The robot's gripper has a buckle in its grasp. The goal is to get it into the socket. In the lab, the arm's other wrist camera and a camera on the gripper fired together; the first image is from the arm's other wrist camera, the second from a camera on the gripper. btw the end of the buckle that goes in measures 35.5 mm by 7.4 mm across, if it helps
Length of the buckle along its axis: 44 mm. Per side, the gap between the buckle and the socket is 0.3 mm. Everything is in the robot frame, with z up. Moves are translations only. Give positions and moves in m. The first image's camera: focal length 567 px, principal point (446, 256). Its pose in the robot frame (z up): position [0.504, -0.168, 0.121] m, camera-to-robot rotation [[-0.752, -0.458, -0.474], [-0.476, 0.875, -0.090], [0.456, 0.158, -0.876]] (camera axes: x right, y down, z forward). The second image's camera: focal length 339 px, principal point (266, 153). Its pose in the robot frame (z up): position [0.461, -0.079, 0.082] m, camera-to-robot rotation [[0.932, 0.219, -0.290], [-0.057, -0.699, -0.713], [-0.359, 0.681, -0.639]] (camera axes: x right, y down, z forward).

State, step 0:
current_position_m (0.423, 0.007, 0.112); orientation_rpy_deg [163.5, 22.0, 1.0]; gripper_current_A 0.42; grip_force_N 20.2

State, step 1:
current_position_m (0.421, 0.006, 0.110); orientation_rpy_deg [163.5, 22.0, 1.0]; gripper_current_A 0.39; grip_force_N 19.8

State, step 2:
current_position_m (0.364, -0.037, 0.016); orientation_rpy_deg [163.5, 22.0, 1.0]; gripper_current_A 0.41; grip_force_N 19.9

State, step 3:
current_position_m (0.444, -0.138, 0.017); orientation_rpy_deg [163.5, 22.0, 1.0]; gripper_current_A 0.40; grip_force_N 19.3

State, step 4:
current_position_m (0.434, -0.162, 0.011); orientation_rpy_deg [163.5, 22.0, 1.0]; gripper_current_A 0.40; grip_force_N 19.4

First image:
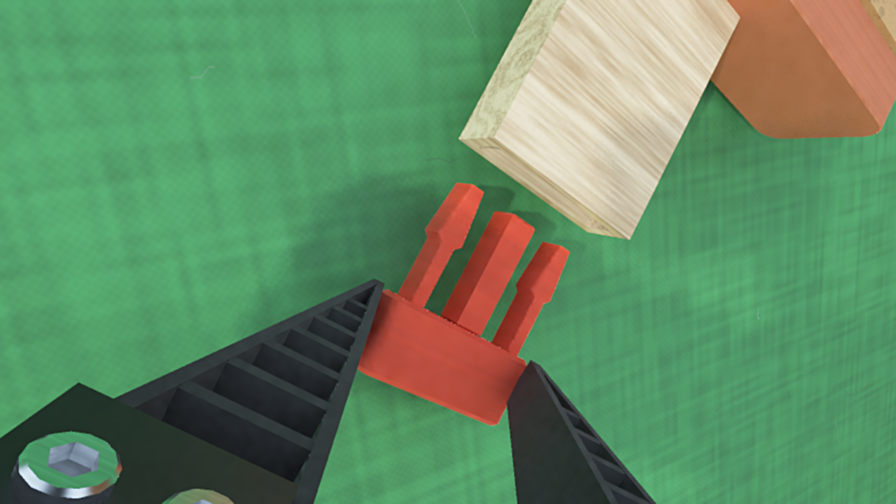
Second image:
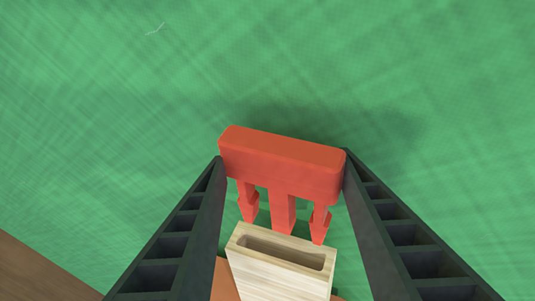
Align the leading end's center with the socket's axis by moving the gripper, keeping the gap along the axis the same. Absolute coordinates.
(0.434, -0.162, 0.017)

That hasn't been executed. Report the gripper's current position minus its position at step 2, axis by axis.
(0.070, -0.125, -0.005)

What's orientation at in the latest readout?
[163.5, 22.0, 1.0]
